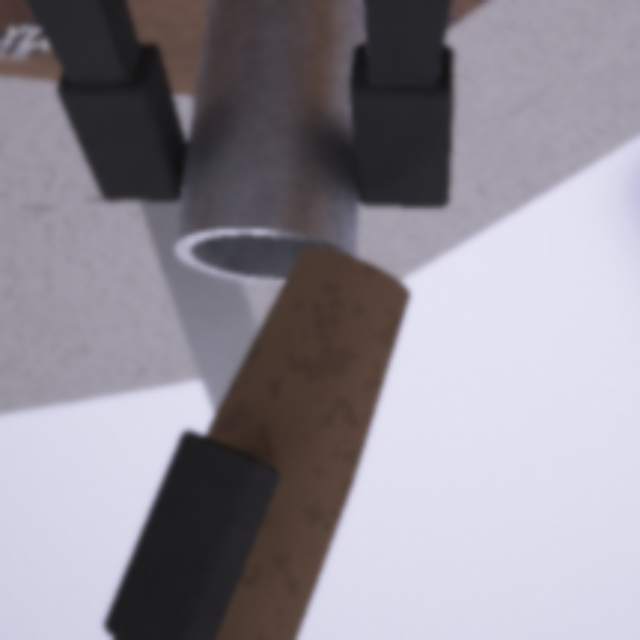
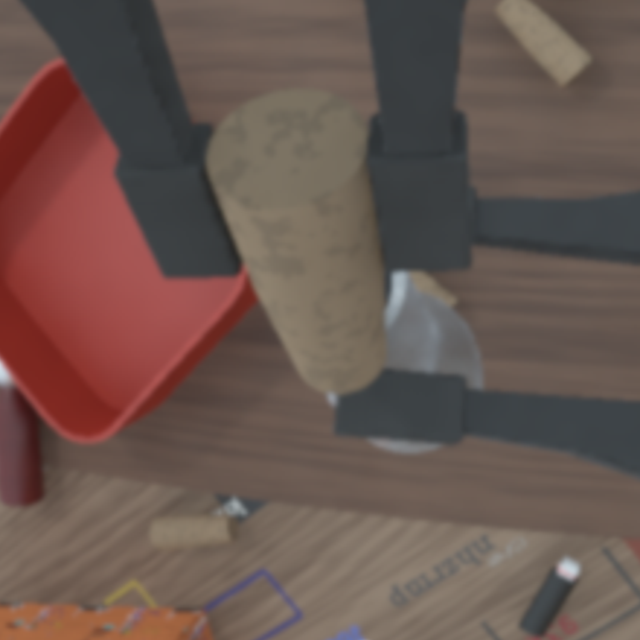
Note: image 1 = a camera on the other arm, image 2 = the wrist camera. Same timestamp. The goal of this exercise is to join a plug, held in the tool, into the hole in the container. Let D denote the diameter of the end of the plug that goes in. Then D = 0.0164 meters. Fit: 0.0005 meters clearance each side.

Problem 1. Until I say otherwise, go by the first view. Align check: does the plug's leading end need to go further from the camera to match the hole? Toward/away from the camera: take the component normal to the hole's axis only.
yes

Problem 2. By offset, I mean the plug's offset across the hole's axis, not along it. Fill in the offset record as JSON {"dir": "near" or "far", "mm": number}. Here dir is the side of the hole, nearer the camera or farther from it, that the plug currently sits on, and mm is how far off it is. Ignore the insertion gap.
{"dir": "near", "mm": 3.7}

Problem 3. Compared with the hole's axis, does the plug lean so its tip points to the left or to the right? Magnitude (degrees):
right, 19°

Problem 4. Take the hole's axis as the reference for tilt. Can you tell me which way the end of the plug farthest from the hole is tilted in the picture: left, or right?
Left
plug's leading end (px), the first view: (355, 274)
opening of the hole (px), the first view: (265, 258)
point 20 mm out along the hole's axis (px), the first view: (253, 433)
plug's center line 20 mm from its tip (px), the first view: (286, 443)
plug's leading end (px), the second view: (340, 353)
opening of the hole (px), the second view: (335, 284)
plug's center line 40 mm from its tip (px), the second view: (290, 161)
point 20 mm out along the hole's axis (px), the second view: (302, 241)
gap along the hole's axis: 2.3 mm
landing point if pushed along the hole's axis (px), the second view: (344, 356)
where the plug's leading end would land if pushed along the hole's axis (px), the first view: (356, 255)
